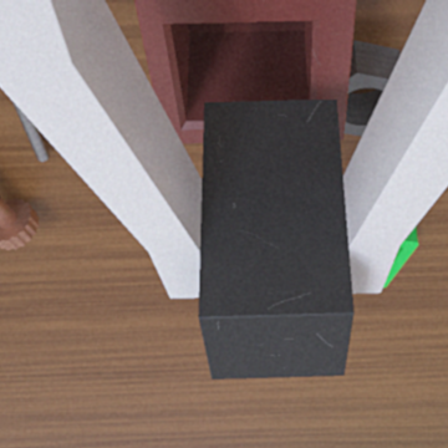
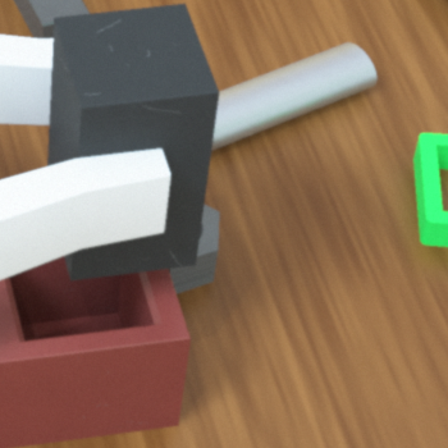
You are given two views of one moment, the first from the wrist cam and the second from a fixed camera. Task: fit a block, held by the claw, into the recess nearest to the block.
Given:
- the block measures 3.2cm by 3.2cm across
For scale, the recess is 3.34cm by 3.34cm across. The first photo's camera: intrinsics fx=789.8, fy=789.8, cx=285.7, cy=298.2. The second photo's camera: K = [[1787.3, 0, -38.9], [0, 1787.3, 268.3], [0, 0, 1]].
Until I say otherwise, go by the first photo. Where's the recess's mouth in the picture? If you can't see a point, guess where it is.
(245, 79)
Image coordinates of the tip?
(271, 143)
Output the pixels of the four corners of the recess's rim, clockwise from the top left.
(169, 28), (313, 25), (309, 122), (186, 125)
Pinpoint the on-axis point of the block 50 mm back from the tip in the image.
(276, 314)
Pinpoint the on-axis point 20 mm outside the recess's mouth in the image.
(245, 141)
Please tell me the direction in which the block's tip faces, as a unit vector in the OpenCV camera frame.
[-0.03, -0.87, 0.49]
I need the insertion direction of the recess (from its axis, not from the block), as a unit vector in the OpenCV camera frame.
[-0.03, -0.87, 0.49]
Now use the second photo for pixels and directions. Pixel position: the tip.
(119, 228)
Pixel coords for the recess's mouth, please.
(76, 280)
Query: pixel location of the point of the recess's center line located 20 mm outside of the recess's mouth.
(80, 226)
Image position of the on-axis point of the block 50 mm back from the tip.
(132, 81)
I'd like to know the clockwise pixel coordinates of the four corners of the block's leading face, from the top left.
(46, 191), (165, 177), (195, 266), (70, 281)
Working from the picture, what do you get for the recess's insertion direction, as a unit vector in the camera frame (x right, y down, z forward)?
[0.00, 0.67, 0.74]
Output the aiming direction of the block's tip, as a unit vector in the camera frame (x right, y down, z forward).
[0.00, 0.67, 0.74]
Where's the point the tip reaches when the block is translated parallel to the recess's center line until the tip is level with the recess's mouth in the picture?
(116, 256)
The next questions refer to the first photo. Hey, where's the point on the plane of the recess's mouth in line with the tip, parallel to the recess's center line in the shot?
(270, 111)
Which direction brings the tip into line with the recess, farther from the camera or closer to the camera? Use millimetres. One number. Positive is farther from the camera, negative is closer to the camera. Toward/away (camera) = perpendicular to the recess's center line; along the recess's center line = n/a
-11.9
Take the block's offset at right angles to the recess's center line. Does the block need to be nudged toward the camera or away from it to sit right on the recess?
Toward it
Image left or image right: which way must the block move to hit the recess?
Image left
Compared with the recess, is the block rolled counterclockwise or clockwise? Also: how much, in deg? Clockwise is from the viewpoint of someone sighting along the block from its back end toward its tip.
0°
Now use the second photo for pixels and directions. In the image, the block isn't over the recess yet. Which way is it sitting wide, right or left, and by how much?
Right, 9.9 mm
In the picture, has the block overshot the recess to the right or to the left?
It has overshot to the right.
